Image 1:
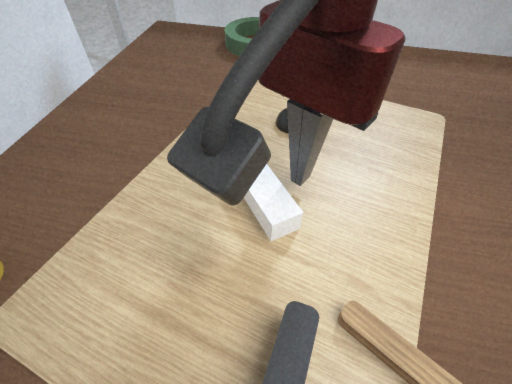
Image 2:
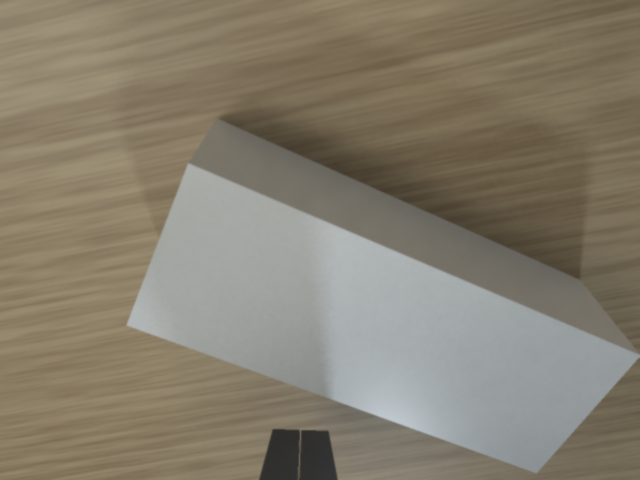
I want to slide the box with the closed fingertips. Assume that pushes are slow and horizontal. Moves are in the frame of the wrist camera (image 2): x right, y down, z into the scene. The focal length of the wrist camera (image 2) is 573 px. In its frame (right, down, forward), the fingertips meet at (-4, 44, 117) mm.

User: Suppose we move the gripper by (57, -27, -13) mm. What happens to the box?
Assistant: It slides, and turns counterclockwise by about 35° (seen from above).

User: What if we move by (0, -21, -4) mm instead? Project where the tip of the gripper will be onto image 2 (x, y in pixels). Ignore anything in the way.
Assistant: (298, 356)
